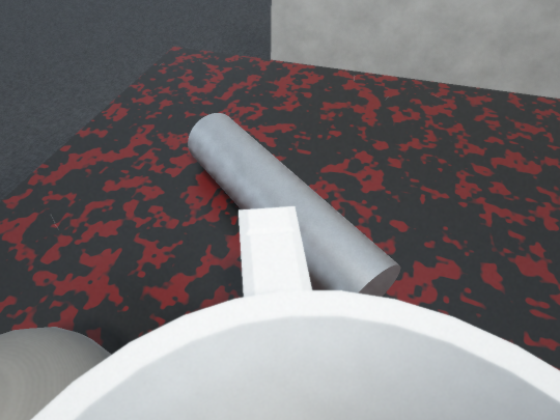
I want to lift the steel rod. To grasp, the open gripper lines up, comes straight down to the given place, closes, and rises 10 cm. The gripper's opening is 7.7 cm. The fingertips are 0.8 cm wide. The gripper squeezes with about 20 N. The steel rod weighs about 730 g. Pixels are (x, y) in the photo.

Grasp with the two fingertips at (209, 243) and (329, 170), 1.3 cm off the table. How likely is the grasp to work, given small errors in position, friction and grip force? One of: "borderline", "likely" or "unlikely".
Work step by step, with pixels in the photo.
Way in: clear.
The fingers overlap it by 1.9 cm from their tips.
Width at the pads: 3.1 cm
Once gripped, the pads press on it head-on.
Weight: about 730 g
Center of mass: (275, 199), 0.0 cm horizontally from the middle of where it's gripped
The pads can hold that.
Answer: likely
